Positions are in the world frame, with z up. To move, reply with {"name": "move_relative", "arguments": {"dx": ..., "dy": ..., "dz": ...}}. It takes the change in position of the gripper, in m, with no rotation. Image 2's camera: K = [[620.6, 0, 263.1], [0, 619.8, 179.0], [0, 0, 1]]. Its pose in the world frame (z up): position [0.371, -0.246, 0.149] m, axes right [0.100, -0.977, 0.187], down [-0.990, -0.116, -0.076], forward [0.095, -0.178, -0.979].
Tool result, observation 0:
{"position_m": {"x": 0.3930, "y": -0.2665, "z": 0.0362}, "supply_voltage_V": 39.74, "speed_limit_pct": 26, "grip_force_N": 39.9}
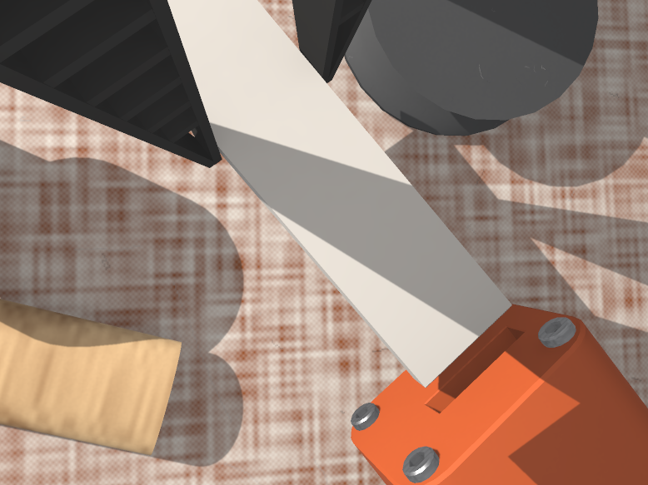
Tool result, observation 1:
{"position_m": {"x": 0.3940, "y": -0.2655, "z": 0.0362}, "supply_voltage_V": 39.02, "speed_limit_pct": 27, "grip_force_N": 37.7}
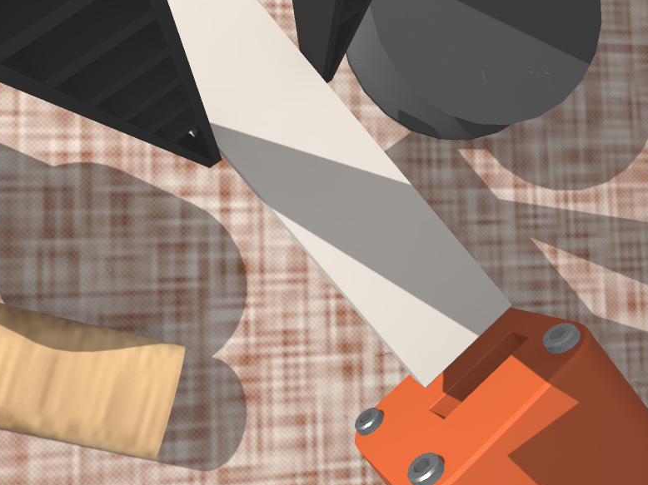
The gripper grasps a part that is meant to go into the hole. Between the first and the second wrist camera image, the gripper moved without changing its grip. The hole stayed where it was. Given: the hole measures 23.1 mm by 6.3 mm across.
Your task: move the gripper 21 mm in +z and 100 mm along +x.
{"name": "move_relative", "arguments": {"dx": 0.1000, "dy": 0.0000, "dz": 0.0210}}
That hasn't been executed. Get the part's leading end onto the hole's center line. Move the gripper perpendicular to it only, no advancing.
{"name": "move_relative", "arguments": {"dx": 0.0000, "dy": 0.0000, "dz": -0.0042}}
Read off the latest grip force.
37.7 N
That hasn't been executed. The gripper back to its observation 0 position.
{"name": "move_relative", "arguments": {"dx": -0.0010, "dy": -0.0010, "dz": 0.0000}}
